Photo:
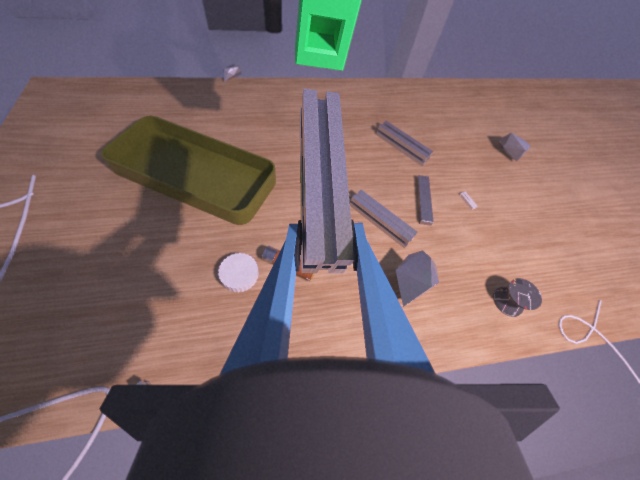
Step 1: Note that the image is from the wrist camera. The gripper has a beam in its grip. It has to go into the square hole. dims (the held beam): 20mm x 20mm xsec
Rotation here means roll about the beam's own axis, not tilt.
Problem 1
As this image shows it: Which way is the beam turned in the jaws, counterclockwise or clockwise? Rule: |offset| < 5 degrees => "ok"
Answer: Clockwise
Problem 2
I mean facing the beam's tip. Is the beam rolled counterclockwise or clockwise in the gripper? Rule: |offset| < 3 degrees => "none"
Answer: Counterclockwise
